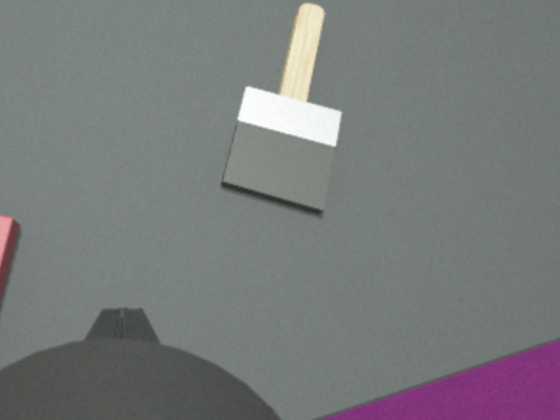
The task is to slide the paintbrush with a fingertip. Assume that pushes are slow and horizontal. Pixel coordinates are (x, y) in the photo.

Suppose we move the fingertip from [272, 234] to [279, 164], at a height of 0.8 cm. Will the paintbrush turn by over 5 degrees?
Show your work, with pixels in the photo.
In the photo, it goes mostly up.
The center of mass is at [287, 118].
The push's line passes through the center of mass.
Pushing up, through the center of mass, slides it with almost no turn.
Answer: No
